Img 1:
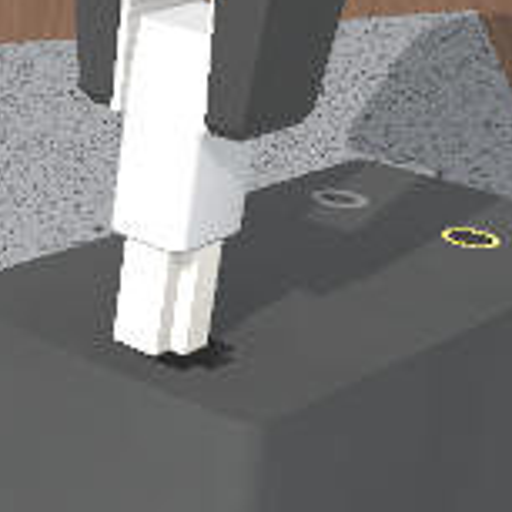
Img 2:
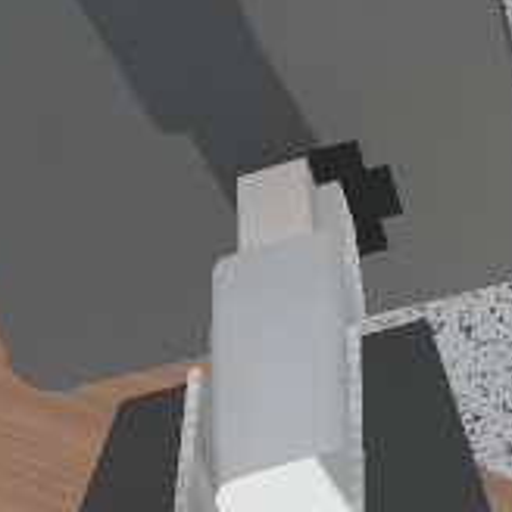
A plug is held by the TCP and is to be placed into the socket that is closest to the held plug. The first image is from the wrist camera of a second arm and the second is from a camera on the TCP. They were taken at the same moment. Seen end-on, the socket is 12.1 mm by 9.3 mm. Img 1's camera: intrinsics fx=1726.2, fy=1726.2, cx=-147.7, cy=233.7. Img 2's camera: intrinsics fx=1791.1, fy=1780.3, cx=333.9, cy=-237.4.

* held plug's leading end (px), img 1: [160, 336]
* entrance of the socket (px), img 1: [188, 350]
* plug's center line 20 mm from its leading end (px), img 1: [180, 194]
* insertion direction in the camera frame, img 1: [-0.04, 0.94, 0.34]
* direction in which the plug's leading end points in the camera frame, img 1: [-0.06, 0.93, 0.37]
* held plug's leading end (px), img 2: [290, 217]
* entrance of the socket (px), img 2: [336, 203]
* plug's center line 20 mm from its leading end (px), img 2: [298, 346]
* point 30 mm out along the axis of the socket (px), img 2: [342, 406]
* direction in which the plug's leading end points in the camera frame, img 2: [-0.06, -0.29, 0.95]
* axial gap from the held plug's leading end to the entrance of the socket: 0.4 mm
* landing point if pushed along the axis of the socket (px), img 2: [290, 215]
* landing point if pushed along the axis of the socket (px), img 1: [160, 339]
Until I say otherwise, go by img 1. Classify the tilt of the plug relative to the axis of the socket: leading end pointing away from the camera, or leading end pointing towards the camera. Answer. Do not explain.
away
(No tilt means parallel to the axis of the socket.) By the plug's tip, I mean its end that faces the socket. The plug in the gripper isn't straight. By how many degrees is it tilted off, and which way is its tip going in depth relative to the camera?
2.0°, tip away from the camera
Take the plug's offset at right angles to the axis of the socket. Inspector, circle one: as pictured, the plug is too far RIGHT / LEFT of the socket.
Left
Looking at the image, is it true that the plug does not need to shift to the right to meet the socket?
No
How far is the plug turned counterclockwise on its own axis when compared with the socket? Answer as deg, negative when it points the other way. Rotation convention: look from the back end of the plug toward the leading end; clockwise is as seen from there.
+1.7
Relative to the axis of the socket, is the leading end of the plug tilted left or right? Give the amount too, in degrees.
1.5° left
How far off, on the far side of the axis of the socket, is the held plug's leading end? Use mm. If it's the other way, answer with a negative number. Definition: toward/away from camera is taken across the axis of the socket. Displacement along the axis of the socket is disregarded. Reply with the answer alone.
+2.6
